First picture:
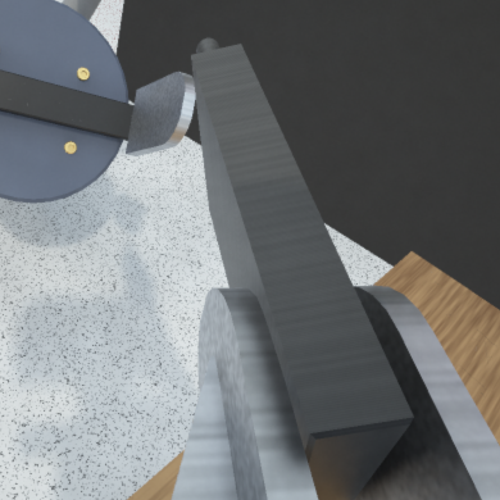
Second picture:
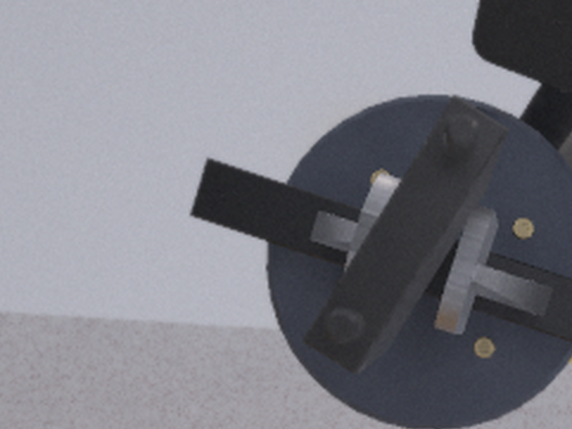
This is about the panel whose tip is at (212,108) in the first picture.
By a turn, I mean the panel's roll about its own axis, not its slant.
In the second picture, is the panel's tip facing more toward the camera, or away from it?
toward
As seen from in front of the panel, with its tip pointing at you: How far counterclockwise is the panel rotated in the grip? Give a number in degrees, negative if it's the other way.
-14
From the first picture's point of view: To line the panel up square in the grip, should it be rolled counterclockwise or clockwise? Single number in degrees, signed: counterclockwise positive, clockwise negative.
-14
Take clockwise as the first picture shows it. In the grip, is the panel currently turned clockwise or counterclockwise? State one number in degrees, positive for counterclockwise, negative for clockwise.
+14
